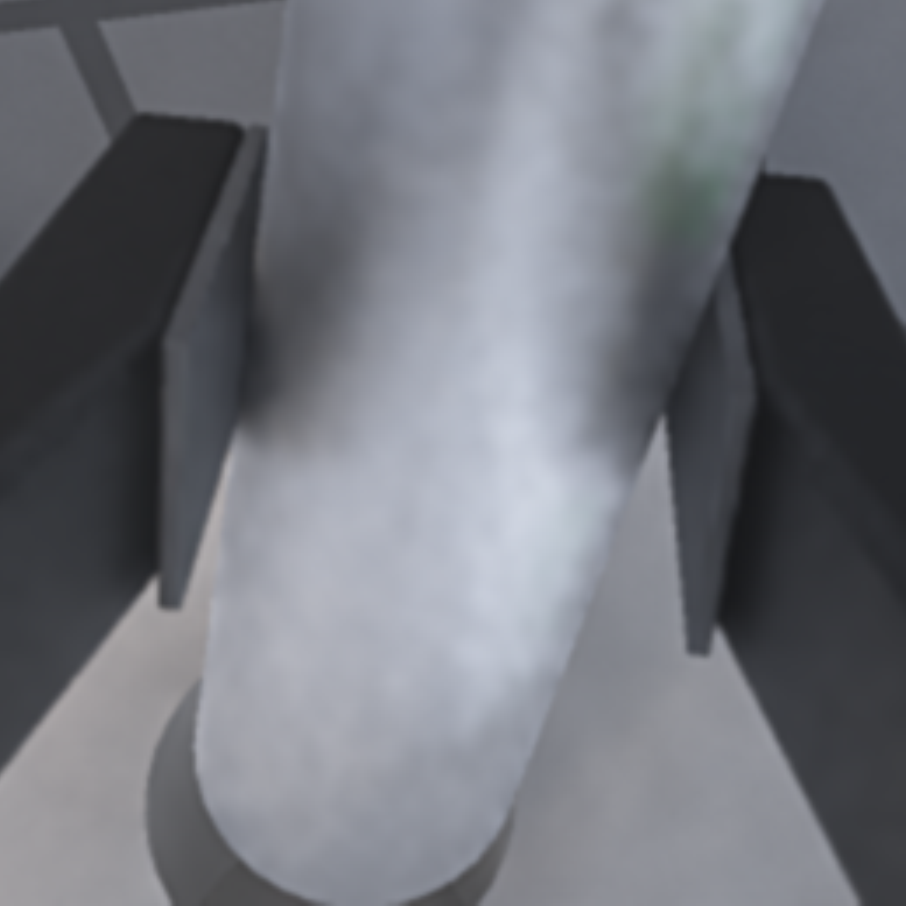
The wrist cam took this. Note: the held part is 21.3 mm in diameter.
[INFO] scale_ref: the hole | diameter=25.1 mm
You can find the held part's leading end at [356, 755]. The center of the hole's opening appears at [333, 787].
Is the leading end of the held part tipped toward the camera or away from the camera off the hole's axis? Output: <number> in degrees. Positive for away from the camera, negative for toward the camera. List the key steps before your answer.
If it were straight, the held part would be seen about 26° from end-on
It's seen about 27° from end-on
Its tail end leans 27 - 26 = 1° away from the camera, so its leading end points toward the camera
Final answer: -1
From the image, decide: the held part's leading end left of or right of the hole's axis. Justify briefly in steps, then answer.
Leading end at [356, 755], hole at [333, 787]
Gap along the axis ≈ 4.8 mm
Pushed straight in, it lands at [355, 787]
Its miss has a component of 22.1 px right
Scale that way ≈ 14.76 px/mm
Offset = 22.1 / 14.76 = 1.5 mm
Final answer: right
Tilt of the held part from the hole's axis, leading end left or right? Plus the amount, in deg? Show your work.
Leading end at [356, 755]
50 mm back along its center line: [484, 247]
If it were straight, that would be at [377, 258]
The difference has a component of 107.9 px right
At about 21.25 px/mm, that's 107.9 / 21.25 = 5.1 mm
Its tail end leans asin(5.1 / 50) = 6° that way, so its leading end points left
Final answer: left, 6 deg
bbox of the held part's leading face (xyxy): [224, 637, 484, 888]
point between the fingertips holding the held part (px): [471, 259]
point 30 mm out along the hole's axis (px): [338, 547]
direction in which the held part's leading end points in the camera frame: [-0.19, 0.74, 0.65]
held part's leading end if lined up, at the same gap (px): [333, 755]
